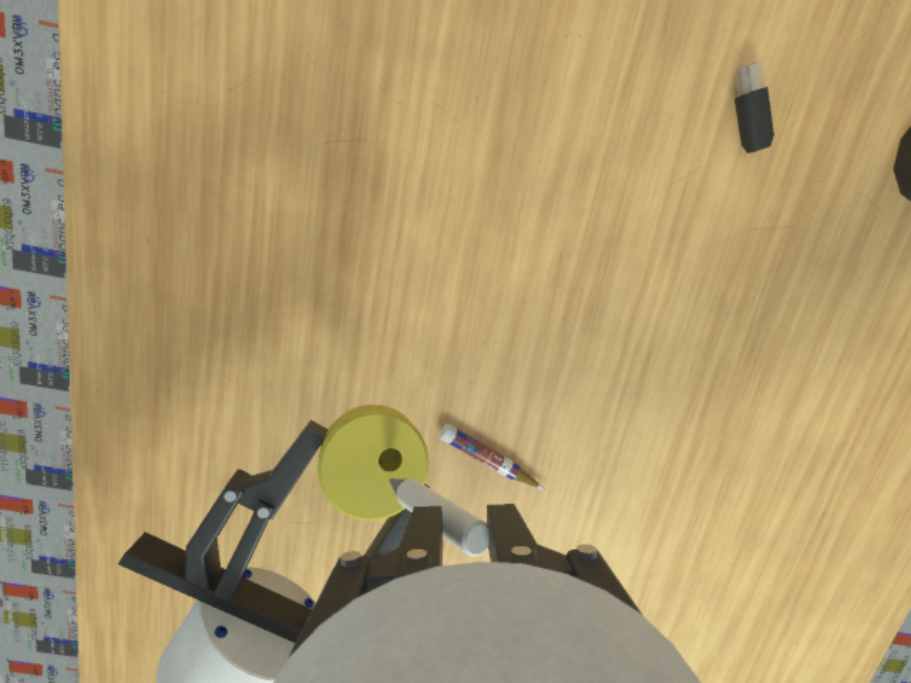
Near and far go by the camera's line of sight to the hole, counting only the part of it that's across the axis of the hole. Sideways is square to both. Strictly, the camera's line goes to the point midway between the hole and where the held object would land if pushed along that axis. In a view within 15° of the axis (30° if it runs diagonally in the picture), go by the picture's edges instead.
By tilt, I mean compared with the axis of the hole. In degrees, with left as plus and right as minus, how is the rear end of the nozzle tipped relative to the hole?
-15°

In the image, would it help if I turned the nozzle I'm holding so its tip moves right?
Yes

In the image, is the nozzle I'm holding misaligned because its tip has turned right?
No

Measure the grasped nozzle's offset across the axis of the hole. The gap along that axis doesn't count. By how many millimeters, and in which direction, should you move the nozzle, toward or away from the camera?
7.2 mm toward the camera
